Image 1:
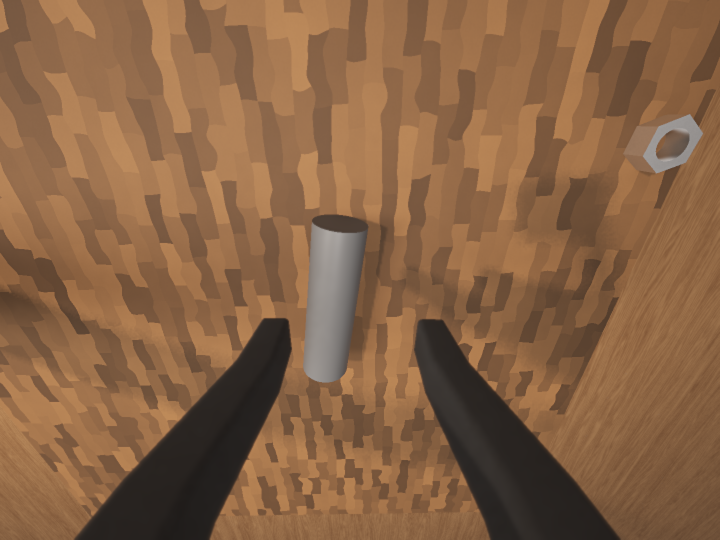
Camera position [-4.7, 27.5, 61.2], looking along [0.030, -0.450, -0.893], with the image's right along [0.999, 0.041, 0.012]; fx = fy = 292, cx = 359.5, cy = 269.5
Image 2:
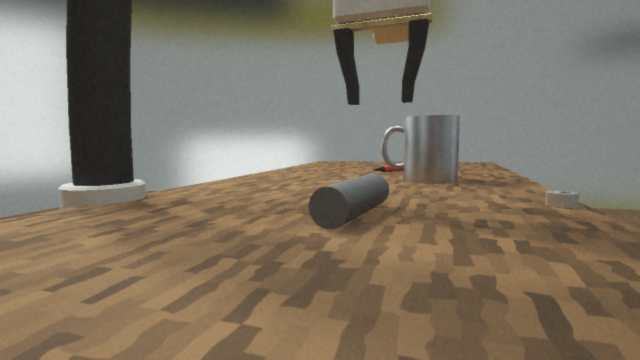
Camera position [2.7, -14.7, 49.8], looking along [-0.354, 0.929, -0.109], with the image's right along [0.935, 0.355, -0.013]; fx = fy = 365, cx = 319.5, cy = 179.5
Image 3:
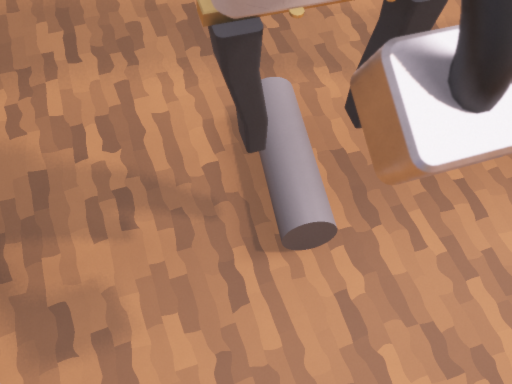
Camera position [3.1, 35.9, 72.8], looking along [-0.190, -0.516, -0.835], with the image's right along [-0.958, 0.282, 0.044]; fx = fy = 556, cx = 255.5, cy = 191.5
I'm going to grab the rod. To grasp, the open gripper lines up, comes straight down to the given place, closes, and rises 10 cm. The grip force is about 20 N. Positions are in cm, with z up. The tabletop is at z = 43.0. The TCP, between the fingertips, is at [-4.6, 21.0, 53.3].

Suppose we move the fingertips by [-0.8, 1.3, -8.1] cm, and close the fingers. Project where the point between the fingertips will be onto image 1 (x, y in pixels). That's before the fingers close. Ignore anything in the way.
[341, 225]

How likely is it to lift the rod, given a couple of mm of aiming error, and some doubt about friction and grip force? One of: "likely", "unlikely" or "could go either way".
could go either way

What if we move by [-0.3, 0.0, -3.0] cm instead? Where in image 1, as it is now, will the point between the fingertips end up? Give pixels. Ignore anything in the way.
[347, 290]

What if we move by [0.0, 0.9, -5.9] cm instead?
[354, 245]

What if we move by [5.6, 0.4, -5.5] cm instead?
[463, 262]

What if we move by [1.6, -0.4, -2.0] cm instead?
[392, 312]
